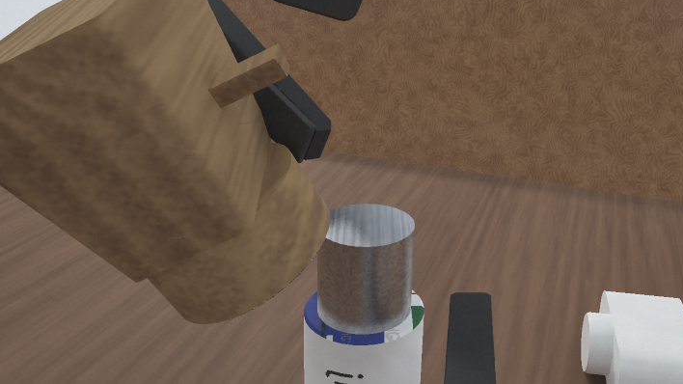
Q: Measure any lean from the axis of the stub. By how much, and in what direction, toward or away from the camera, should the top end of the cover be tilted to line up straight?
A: 8° away from the camera
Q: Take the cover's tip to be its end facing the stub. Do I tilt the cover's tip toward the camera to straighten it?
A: Yes.
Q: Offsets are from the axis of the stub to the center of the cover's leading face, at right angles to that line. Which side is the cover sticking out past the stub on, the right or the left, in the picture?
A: left
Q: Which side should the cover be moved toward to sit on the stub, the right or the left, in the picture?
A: right
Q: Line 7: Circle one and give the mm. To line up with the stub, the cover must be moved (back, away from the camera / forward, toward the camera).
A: Back, away from the camera, 30.0 mm
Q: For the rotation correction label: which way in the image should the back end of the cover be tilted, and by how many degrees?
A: Right, 29°
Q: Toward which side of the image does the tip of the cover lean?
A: Right
